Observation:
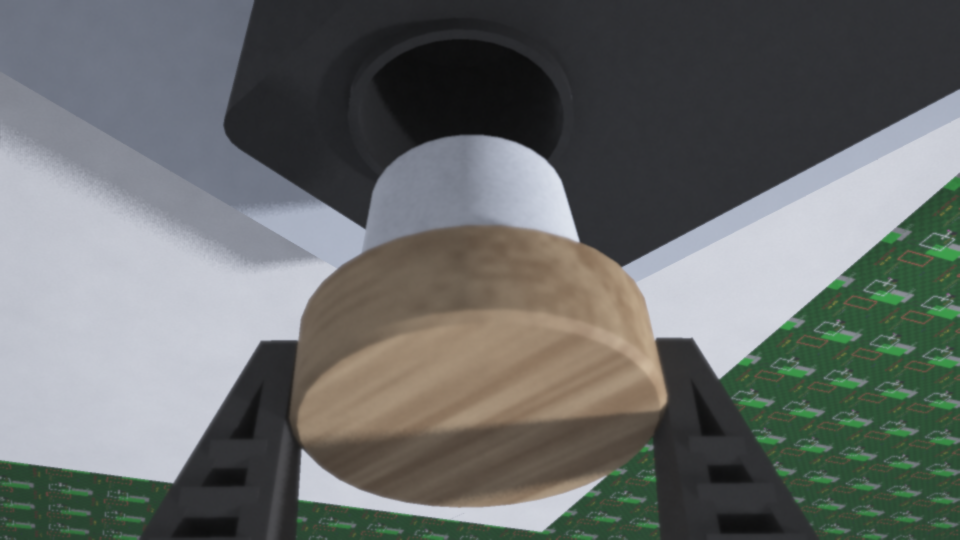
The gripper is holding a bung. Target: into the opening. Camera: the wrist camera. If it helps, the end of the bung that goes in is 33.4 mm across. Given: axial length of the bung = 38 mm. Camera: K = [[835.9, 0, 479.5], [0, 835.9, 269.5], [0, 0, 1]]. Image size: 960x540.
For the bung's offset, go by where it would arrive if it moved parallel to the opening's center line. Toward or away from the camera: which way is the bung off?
Away from the camera
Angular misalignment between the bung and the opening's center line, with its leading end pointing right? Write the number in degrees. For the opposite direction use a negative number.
-1
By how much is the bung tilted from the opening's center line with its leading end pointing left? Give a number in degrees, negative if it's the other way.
1
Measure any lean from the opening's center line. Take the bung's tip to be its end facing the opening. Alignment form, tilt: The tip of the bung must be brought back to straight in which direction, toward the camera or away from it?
The tip must be brought back 2° toward the camera.
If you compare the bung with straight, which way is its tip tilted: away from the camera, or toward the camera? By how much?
Away from the camera, 2 degrees
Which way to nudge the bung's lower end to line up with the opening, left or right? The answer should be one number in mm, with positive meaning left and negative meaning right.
1
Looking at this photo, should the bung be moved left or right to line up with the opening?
It should be moved left.
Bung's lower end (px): [468, 209]
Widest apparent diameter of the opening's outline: 205 px
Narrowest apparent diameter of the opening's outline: 156 px
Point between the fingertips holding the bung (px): [477, 350]
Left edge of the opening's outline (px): [358, 126]
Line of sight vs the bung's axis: 46°
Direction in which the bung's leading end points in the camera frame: [-0.05, -0.76, 0.65]
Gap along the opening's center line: 18 mm
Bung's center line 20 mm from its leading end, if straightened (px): [470, 315]
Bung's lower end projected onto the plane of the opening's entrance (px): [466, 131]
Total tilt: 2°
